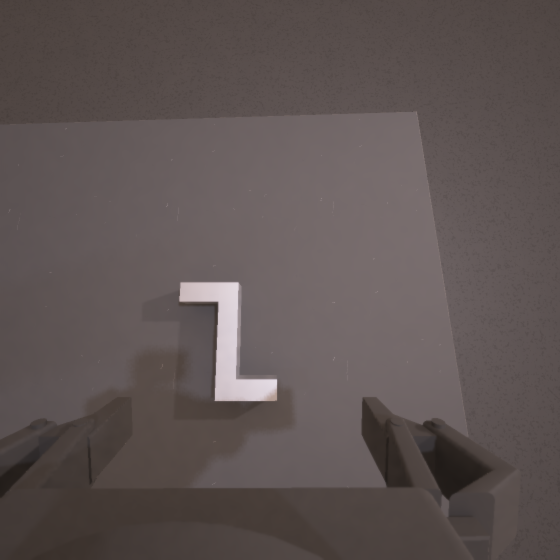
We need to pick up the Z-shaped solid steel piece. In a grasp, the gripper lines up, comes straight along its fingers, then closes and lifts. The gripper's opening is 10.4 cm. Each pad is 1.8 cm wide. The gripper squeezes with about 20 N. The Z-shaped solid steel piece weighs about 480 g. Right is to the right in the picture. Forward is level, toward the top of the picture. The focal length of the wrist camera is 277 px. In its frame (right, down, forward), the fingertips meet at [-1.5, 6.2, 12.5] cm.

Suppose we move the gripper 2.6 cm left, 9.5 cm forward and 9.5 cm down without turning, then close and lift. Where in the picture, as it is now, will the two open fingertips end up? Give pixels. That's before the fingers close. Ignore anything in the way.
[170, 263] and [292, 264]

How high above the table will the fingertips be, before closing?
2.9 cm

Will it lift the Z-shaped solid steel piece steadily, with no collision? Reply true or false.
false
